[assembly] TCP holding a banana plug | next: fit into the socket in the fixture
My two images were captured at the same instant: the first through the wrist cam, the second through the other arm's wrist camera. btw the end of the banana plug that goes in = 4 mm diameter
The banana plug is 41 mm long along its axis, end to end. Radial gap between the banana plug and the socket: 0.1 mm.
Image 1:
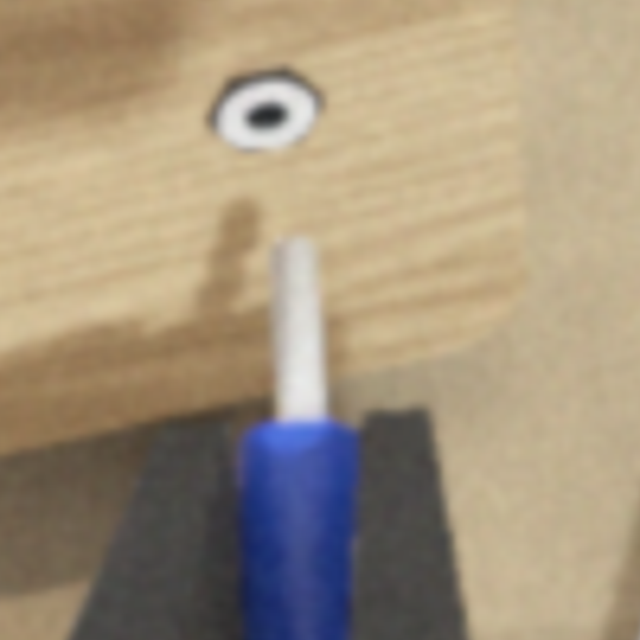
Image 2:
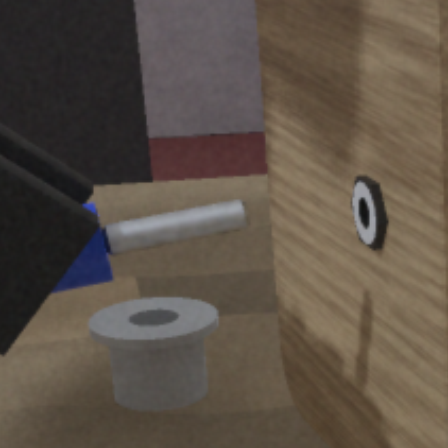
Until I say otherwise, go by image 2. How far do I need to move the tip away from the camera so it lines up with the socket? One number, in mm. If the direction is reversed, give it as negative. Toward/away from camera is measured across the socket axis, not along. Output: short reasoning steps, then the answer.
Image 2: tip at (248, 213), socket at (364, 213)
Image 1: tip at (293, 245), socket at (267, 116)
Let g be the gap along the axis, d the offset away from image 2's camera, and s the offset downward in image 2
s ≈ -1.9 mm
In image 2 it looks 14.6 mm out along the axis: 0.94 g + 0.33 d = 14.6
In image 1 it looks -0.4 mm across the axis (right is positive): -0.96 d + 0.27 s = -0.4
Solving: g = 15.6 mm, d = -0.1 mm
Answer: +0.1
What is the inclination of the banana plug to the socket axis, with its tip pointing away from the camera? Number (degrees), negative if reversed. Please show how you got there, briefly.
Tip at (248, 213)
10 mm back along its center line: (169, 228)
If it were straight, that would be at (169, 223)
The difference has a component of 3.4 px further from the camera
At about 1.75 px/mm, that's 3.4 / 1.75 = 1.9 mm
Its rear end leans asin(1.9 / 10) = 11° that way, so its tip points nearer to the camera
Answer: -11
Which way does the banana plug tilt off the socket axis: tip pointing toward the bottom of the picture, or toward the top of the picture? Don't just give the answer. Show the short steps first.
Tip at (248, 213)
10 mm back along its center line: (169, 228)
If it were straight, that would be at (169, 223)
The difference has a component of 5.7 px toward the bottom of the picture
At about 7.97 px/mm, that's 5.7 / 7.97 = 0.7 mm
Its rear end leans asin(0.7 / 10) = 4° that way, so its tip points toward the top of the picture
Answer: up
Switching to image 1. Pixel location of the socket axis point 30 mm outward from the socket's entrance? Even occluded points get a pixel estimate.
(335, 400)
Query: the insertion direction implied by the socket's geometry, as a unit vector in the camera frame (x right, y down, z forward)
[-0.24, -0.79, 0.56]
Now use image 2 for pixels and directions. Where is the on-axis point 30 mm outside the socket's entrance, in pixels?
(136, 242)
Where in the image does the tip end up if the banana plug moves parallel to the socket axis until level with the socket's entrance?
(362, 199)
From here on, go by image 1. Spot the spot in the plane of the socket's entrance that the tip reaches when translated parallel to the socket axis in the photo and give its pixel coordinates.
(259, 103)
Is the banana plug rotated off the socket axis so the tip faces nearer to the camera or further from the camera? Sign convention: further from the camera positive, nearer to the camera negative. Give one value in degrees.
-7
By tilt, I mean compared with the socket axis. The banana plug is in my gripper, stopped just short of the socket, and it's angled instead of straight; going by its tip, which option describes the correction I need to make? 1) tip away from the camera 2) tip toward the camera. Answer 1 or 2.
1
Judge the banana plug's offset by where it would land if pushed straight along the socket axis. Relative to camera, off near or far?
Near
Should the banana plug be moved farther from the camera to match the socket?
Yes
